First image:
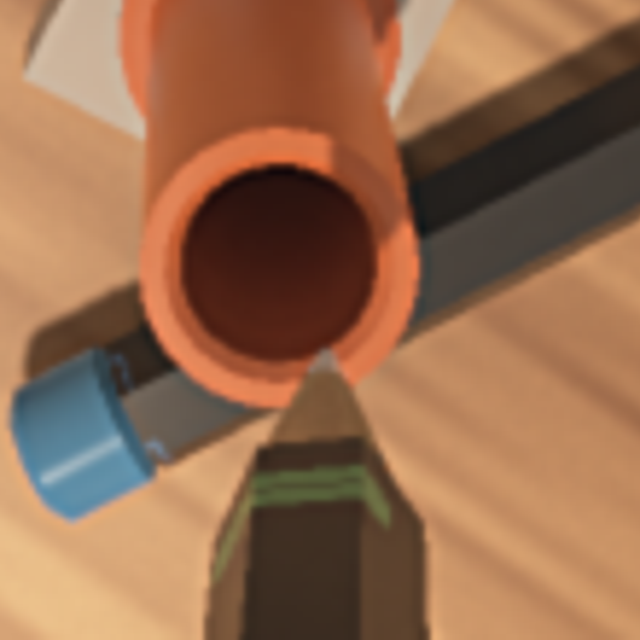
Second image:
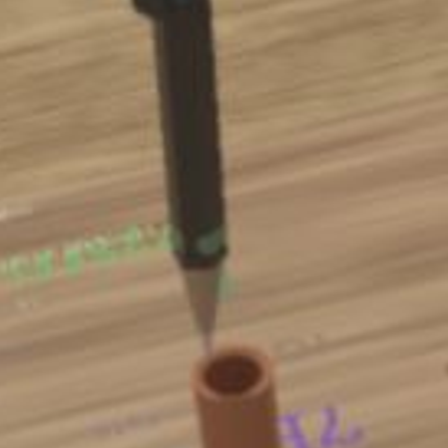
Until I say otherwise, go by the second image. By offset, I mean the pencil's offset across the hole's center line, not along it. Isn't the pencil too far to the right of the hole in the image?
No

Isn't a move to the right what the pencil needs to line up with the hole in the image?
Yes

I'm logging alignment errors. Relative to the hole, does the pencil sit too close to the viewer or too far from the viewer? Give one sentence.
It sits too far from the viewer.

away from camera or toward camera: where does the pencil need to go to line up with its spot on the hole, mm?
toward camera, 1 mm

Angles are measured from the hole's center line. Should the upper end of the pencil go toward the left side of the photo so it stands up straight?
Yes

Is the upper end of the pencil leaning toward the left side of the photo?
No

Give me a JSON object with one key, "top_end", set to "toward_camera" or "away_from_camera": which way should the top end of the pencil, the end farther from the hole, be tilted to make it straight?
{"top_end": "toward_camera"}

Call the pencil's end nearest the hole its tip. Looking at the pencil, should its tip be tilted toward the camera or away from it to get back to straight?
away

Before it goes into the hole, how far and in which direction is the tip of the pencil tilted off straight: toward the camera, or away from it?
2° toward the camera
